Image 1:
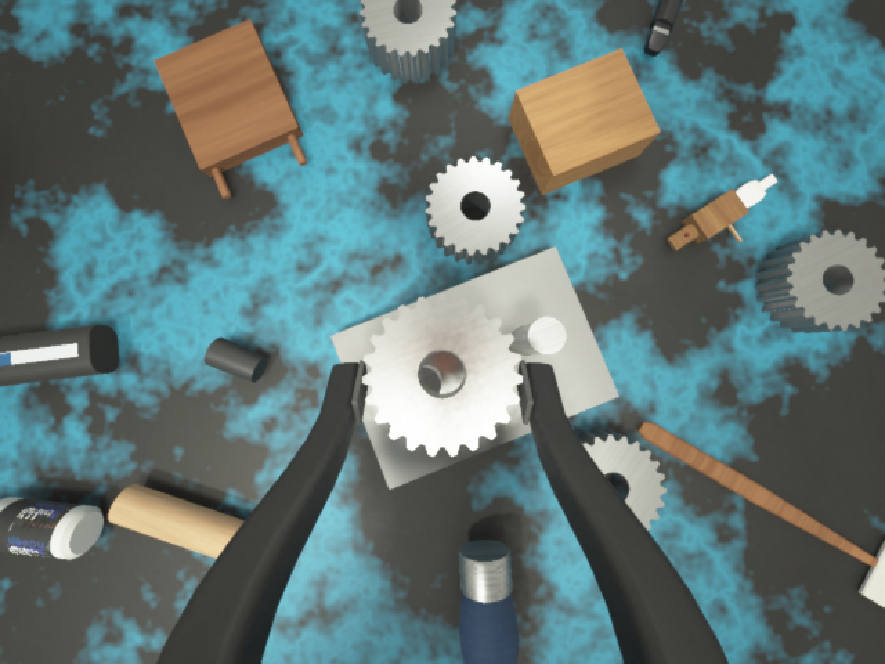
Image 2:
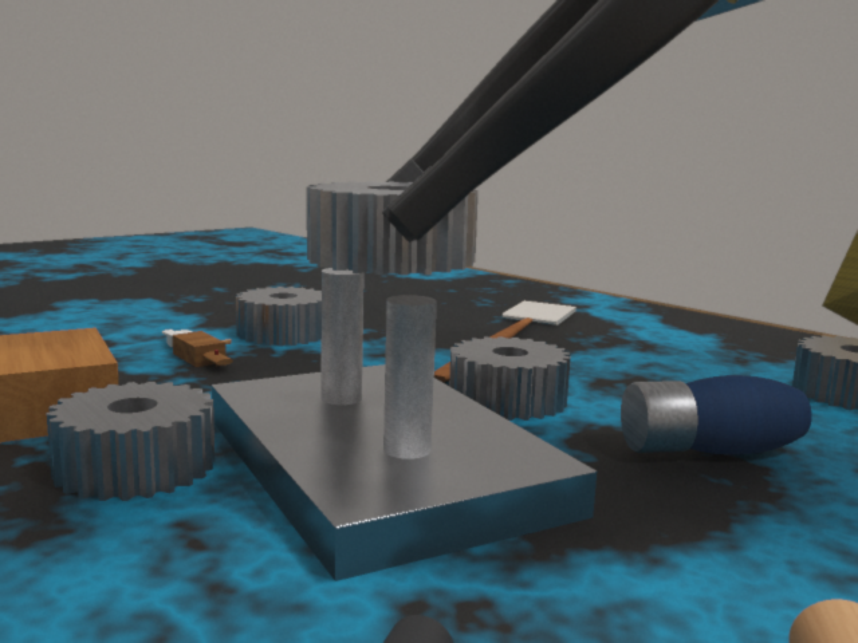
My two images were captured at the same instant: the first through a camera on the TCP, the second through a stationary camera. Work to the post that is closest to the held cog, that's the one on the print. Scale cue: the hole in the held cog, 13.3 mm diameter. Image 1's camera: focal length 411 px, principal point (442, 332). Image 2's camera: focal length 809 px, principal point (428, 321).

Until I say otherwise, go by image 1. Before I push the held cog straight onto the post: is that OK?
No. Shift the held cog 7.2 mm to the left and 4.9 mm toward the bottom of the picture. Then slide it straight on.
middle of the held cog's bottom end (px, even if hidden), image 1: (443, 372)
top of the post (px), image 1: (422, 385)
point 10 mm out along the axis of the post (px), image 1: (420, 388)
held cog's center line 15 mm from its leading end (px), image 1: (442, 373)
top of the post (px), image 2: (411, 300)
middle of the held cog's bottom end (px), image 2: (391, 259)
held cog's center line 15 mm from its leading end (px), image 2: (392, 202)
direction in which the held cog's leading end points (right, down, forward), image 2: [-0.03, 0.97, 0.24]
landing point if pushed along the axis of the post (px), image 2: (390, 294)
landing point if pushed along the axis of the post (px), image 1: (443, 371)

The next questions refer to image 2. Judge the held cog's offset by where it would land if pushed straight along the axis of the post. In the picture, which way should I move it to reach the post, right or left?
right

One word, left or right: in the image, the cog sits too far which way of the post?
left
